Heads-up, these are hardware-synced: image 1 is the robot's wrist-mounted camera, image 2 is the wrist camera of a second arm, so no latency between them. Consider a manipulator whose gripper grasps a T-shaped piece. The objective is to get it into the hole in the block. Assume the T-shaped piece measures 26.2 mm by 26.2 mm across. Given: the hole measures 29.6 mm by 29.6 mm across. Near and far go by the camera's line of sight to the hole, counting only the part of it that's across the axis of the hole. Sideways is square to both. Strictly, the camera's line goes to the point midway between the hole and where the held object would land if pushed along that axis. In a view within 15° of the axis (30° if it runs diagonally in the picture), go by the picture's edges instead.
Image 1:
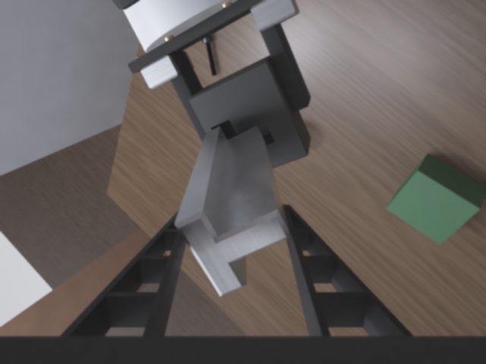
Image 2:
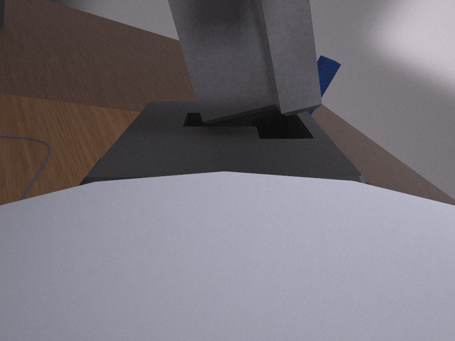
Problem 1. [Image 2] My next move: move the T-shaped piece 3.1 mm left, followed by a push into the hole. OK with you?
No. Tilt the T-shaped piece's back end 14° right, pivoting on its tip. Then make that move, and slide it straight in.
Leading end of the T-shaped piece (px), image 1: (238, 143)
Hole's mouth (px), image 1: (245, 141)
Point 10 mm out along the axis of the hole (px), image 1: (242, 147)
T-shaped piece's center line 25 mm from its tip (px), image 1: (238, 156)
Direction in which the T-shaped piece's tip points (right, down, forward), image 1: [0.00, -0.36, 0.93]
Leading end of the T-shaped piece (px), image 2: (255, 108)
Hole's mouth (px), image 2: (242, 119)
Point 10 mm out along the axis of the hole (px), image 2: (243, 79)
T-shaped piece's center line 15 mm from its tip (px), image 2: (242, 46)
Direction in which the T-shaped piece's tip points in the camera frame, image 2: [0.24, 0.88, 0.41]
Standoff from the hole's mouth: 3.0 mm
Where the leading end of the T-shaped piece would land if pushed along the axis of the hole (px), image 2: (255, 120)
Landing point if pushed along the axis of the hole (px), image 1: (239, 141)
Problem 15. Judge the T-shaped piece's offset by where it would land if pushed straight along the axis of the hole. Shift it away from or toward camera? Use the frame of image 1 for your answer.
Toward
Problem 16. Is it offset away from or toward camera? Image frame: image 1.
Away
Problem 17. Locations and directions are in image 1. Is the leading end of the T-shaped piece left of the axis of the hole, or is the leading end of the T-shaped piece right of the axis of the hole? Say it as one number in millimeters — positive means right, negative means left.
-2.8
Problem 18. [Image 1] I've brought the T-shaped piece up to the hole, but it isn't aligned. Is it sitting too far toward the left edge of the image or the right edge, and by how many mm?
The left edge, 2.8 mm
